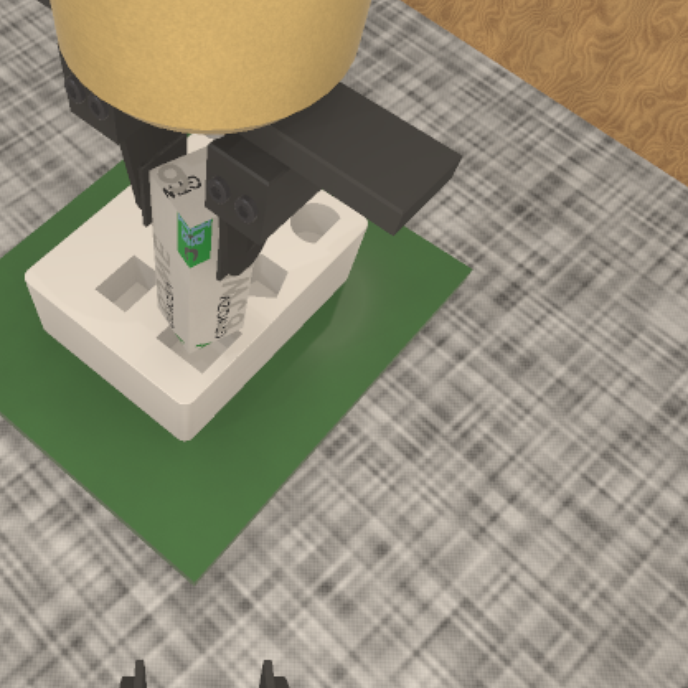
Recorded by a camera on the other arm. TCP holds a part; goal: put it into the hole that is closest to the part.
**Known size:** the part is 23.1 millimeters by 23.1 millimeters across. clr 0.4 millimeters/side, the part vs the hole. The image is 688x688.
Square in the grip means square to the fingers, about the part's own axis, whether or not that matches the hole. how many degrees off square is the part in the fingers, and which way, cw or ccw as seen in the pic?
18° cw
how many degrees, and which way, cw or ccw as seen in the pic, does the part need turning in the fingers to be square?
18° ccw
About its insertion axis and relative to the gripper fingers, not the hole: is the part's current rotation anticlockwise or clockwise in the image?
clockwise
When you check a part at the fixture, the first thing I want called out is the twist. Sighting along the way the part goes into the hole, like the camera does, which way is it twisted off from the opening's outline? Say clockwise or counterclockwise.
clockwise
